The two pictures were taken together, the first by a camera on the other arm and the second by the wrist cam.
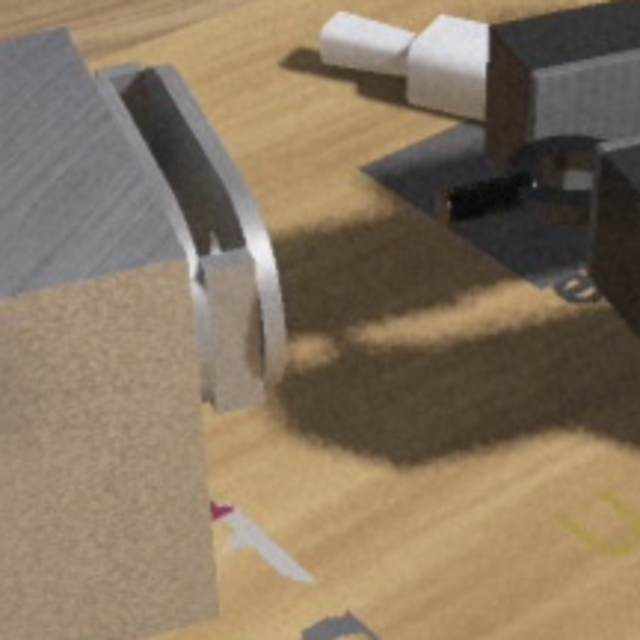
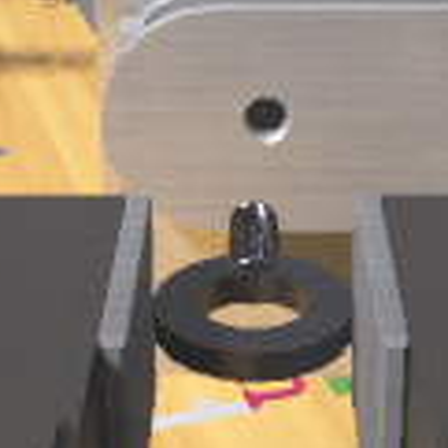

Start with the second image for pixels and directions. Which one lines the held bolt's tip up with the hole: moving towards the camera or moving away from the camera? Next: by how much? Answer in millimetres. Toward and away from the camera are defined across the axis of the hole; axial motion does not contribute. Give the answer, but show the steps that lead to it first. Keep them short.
The second image: tip at (253, 222), hole at (266, 119)
The first image: tip at (441, 209), hole at (235, 247)
Let g be the gap along the axis, d the offset away from the second image's camera, and s the offset to the right in the second image
s ≈ -1.5 mm
In the second image it looks 10.3 mm out along the axis: 0.37 g + 0.93 d + 0.01 s = 10.3
In the first image it looks 27.1 mm out along the axis: 0.98 g - 0.13 d - 0.18 s = 27.1
Solving: g = 27.4 mm, d = 0.2 mm
So: towards, 0.2 mm
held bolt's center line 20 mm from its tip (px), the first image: (582, 177)
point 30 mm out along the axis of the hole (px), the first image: (455, 198)
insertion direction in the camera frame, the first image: [-0.95, 0.24, -0.21]
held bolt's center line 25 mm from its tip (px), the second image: (253, 355)
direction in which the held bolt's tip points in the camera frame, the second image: [0.00, -0.31, 0.95]
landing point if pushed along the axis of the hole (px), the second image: (253, 120)
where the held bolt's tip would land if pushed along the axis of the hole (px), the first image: (239, 254)
